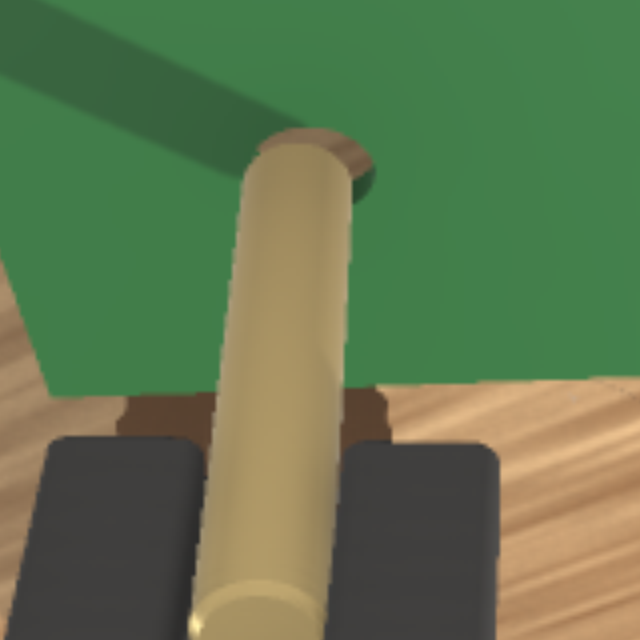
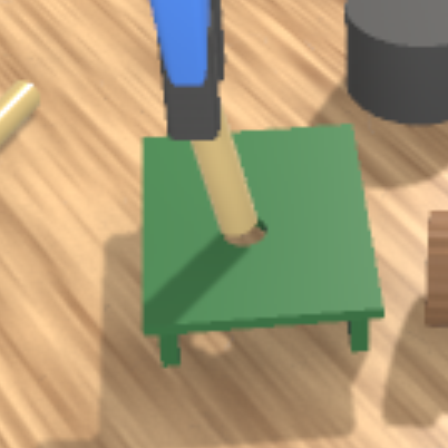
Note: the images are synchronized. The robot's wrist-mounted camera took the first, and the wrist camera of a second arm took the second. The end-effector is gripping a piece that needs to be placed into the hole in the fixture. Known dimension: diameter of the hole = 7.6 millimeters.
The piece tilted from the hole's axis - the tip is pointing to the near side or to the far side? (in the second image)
Near side
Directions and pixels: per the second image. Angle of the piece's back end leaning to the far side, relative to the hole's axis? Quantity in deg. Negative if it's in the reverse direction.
5
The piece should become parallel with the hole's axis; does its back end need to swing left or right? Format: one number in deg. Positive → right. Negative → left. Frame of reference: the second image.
11
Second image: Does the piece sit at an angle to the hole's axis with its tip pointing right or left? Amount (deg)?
Right, 11°
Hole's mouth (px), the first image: (313, 170)
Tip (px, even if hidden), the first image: (298, 183)
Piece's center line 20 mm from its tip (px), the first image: (279, 404)
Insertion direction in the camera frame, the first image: [0.02, -0.65, 0.76]
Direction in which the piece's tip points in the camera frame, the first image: [-0.05, -0.49, 0.87]
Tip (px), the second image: (239, 225)
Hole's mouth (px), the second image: (244, 230)
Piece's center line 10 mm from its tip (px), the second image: (224, 178)
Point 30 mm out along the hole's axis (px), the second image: (234, 87)
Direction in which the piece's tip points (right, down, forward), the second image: [0.20, 0.76, 0.62]
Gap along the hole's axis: 0.18 cm
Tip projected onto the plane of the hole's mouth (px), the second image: (239, 233)
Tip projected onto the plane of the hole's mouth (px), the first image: (301, 161)
